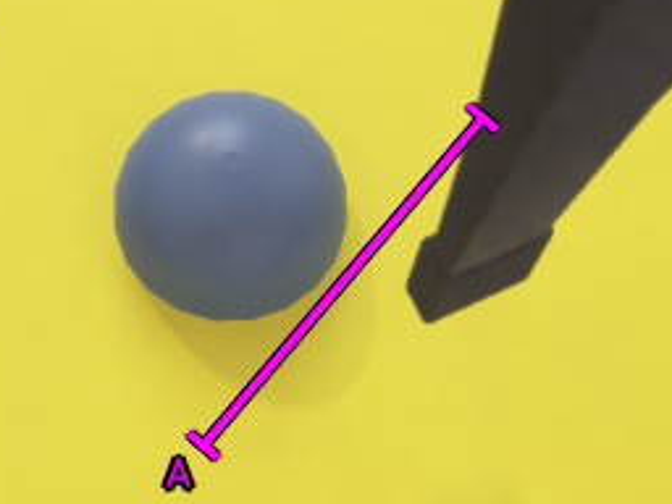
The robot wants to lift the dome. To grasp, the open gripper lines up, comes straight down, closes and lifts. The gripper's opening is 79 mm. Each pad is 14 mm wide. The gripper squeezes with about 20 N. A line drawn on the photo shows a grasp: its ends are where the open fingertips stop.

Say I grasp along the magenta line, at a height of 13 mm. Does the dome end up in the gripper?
No
